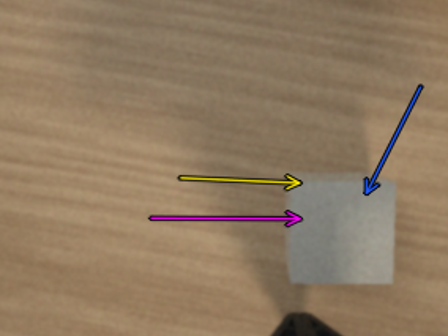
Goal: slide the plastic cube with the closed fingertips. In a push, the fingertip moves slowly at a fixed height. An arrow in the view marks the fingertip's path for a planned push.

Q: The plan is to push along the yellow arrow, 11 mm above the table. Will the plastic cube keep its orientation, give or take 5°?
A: No

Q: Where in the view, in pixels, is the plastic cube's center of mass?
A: (334, 223)

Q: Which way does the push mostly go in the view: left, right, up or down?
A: right

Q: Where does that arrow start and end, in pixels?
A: From (180, 178) to (299, 182)
